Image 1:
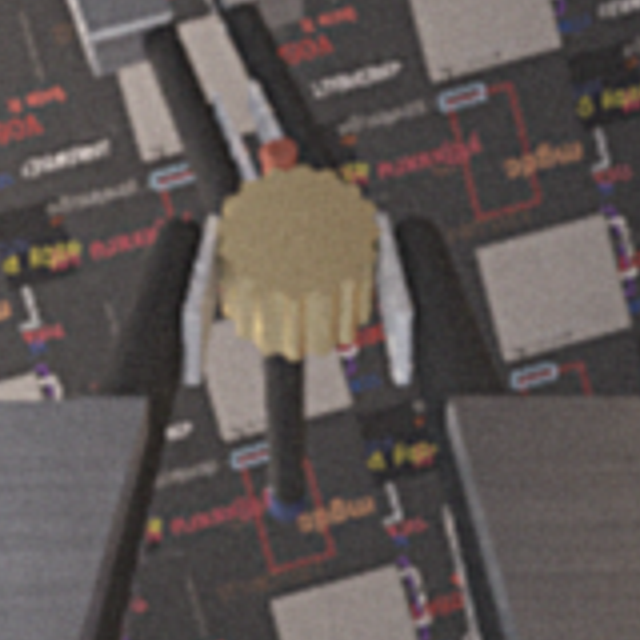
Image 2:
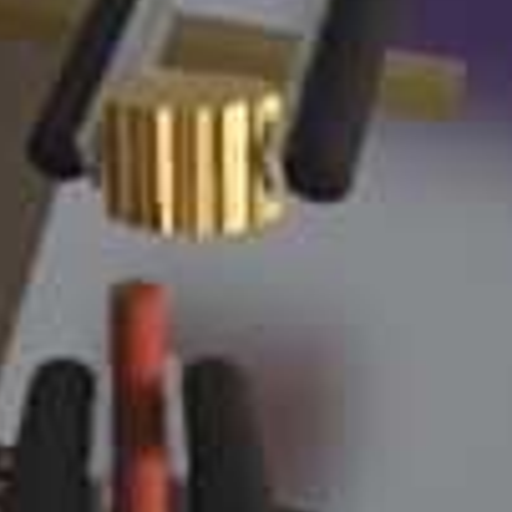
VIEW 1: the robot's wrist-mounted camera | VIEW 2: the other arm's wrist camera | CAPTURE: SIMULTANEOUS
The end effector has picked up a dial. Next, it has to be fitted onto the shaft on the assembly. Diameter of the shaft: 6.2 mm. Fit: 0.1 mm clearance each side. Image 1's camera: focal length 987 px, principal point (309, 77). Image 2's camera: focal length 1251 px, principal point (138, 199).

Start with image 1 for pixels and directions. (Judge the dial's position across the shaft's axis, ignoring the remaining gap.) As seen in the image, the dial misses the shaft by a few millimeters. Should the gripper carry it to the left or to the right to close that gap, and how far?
To the left, 2.9 mm
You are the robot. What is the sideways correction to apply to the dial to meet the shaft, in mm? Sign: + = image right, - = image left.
-2.9 mm
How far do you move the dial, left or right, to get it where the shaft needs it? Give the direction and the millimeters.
2.9 mm left
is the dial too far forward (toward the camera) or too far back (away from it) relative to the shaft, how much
too far forward, 30.4 mm
